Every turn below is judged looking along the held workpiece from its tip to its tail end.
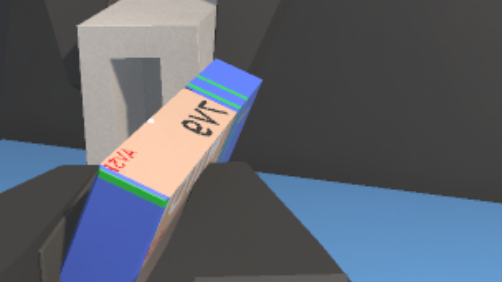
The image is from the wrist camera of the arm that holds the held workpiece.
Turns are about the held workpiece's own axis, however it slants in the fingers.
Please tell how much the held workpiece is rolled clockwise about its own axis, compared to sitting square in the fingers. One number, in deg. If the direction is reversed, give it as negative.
-23.9

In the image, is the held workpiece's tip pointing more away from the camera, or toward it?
Away
